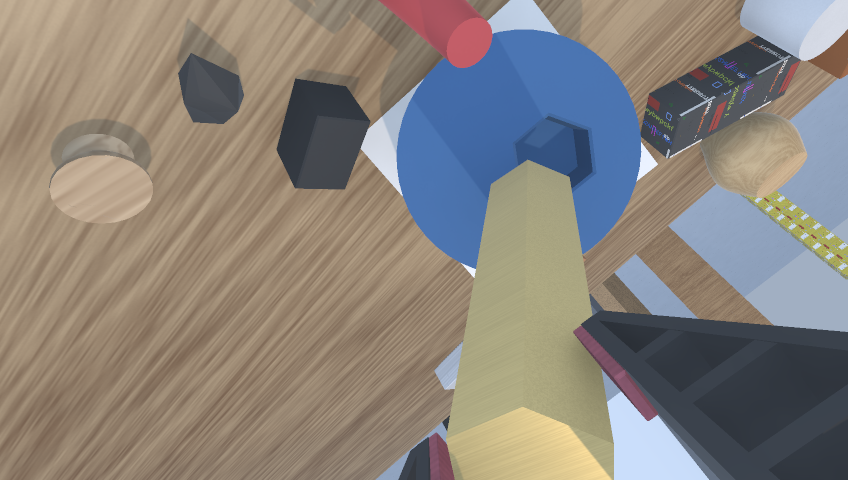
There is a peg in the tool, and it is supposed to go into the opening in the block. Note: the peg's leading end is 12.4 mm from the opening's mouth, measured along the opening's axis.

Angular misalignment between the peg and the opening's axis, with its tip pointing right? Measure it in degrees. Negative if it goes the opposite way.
+9

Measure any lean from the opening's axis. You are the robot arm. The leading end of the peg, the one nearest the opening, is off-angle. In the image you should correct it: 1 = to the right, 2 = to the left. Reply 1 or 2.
2

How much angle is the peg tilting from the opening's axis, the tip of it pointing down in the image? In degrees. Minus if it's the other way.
-16

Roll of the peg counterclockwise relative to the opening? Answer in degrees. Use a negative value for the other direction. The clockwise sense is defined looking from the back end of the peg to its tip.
-2

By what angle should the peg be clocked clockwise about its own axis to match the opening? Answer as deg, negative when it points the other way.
-2

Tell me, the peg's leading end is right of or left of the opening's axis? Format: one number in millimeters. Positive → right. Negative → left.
-10

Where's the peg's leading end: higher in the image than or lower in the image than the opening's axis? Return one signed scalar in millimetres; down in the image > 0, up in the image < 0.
+14

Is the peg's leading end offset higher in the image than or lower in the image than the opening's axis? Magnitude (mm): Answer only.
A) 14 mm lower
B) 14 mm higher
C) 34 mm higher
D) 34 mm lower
A

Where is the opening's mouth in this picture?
(554, 158)

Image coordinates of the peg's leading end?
(531, 200)

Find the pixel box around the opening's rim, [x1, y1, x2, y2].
[516, 117, 593, 197]

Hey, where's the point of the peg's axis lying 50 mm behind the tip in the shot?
(530, 280)

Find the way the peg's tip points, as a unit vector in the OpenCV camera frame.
[0.18, -0.48, 0.86]

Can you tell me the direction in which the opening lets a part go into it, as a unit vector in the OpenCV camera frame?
[0.03, -0.23, 0.97]

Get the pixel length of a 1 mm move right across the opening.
2.8

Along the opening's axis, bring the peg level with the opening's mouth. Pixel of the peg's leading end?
(525, 195)

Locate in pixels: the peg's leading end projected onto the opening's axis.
(562, 161)

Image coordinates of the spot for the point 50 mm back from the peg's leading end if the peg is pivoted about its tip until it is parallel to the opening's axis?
(566, 232)

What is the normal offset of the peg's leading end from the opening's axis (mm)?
17 mm
